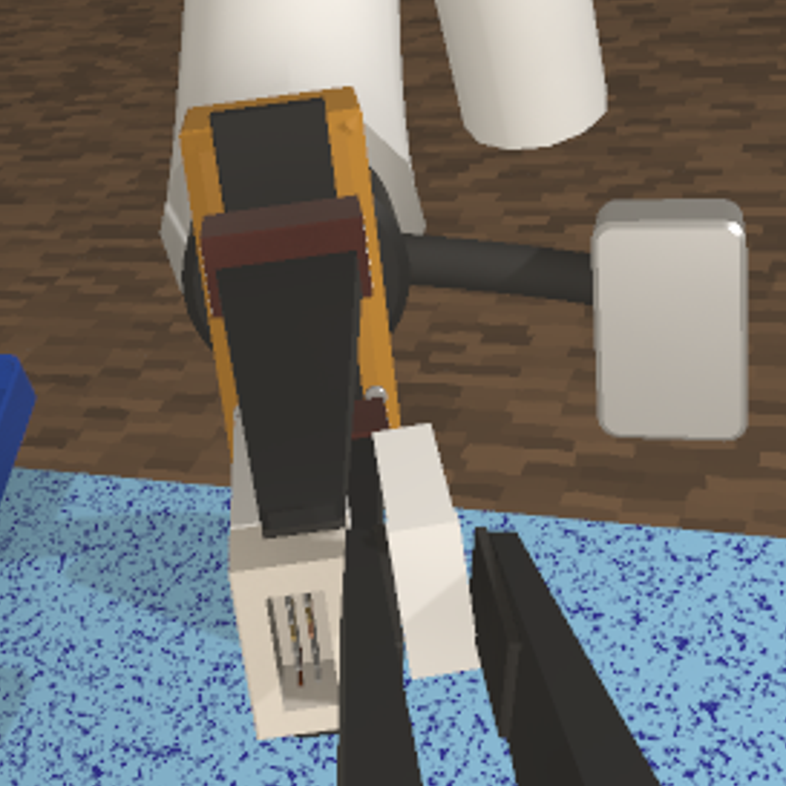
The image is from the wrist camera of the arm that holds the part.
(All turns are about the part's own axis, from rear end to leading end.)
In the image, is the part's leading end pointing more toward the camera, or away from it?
Away
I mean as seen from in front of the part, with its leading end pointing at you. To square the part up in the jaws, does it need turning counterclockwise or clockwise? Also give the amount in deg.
Counterclockwise, 12°
